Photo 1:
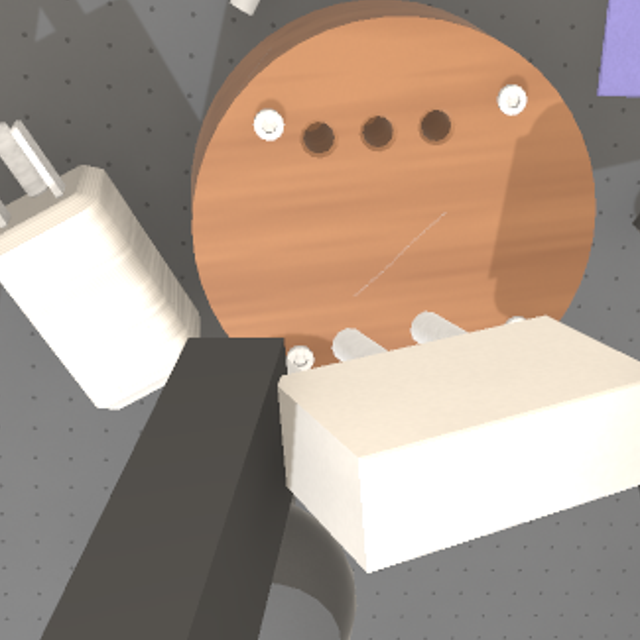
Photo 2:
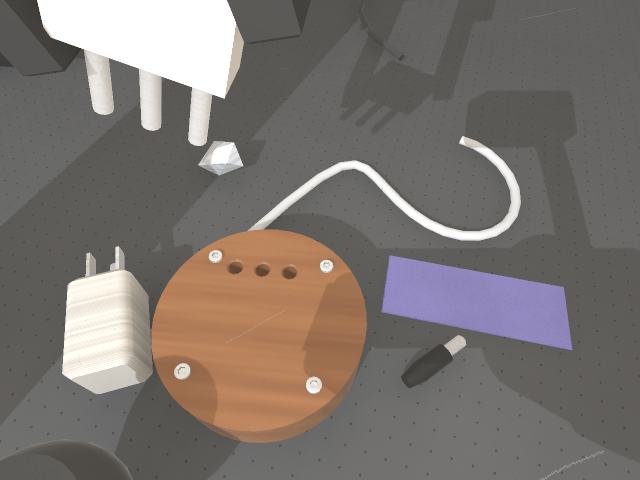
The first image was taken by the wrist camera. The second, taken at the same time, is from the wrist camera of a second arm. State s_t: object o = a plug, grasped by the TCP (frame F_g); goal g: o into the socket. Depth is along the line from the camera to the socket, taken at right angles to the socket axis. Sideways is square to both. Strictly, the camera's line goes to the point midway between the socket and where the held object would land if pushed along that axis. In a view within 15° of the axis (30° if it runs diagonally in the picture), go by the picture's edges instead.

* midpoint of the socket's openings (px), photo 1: (378, 132)
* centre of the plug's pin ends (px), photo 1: (348, 344)
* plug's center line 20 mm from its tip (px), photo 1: (416, 393)
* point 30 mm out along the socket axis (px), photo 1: (405, 171)
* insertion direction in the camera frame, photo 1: [-0.21, -0.49, 0.85]
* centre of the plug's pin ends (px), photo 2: (151, 124)
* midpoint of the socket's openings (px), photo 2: (262, 269)
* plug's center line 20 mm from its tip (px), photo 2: (150, 54)
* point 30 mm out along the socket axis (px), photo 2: (253, 228)
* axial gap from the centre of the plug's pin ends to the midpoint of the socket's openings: 84 mm
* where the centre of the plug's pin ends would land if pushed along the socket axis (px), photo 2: (217, 280)
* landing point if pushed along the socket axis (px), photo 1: (292, 179)
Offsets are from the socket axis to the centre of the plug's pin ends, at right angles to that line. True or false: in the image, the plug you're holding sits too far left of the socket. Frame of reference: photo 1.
True
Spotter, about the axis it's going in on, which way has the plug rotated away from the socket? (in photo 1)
Clockwise
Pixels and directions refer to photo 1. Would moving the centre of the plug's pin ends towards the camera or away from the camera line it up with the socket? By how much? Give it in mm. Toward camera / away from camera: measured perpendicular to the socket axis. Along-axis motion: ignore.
1 mm towards
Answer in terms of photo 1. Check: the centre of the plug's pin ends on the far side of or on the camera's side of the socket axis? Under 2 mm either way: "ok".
ok
